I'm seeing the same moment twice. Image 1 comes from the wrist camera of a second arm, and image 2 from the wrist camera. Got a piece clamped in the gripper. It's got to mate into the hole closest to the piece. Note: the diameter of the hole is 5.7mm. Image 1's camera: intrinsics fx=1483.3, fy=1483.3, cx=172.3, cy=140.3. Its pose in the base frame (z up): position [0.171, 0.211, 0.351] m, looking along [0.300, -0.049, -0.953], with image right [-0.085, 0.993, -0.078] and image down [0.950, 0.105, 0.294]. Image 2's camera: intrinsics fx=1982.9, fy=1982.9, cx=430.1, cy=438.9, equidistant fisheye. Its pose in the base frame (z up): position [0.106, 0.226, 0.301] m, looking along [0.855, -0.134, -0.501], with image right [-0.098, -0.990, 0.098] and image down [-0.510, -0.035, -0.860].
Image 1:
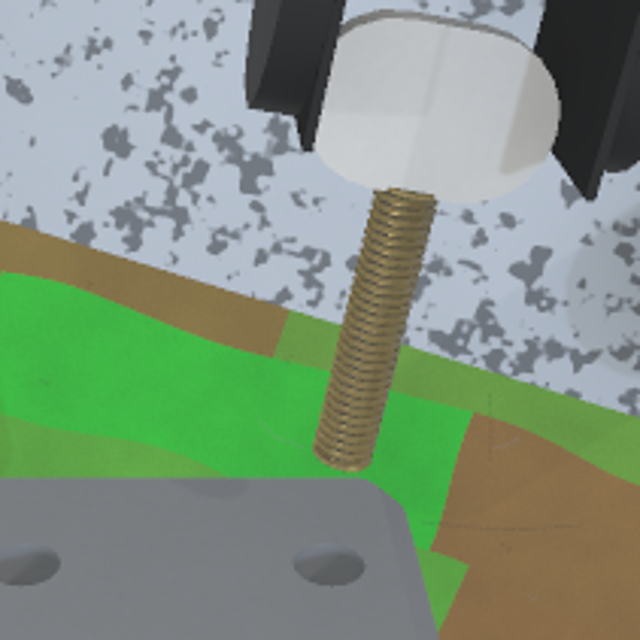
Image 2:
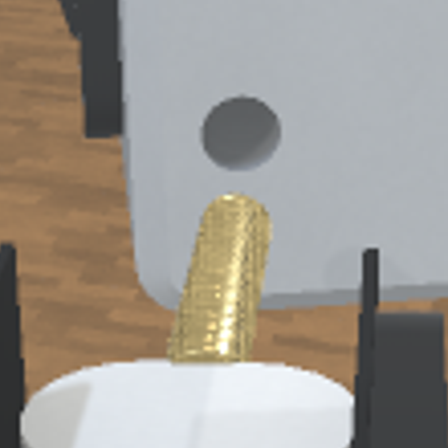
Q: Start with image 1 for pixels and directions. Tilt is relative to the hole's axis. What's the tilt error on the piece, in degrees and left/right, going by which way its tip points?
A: 10° left
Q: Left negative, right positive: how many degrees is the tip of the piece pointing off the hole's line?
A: -10°
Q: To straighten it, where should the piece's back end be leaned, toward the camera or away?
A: It should be leaned toward the camera.
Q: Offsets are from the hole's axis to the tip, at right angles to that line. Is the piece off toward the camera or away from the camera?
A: away from the camera
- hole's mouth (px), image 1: (328, 564)
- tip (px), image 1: (341, 456)
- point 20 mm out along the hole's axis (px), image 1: (338, 337)
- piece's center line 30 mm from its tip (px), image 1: (429, 104)
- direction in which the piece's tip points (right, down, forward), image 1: [-0.18, 0.93, 0.32]
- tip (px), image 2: (236, 225)
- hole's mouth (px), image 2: (240, 134)
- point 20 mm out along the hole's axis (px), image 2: (272, 244)
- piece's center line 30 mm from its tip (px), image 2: (190, 441)
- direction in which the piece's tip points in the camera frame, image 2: [0.00, -0.49, 0.87]
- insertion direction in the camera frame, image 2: [-0.18, -0.48, 0.86]
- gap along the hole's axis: 7 mm
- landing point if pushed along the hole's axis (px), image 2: (226, 185)
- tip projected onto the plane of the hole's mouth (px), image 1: (337, 536)
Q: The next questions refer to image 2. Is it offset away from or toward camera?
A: Away
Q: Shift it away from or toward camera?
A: Toward
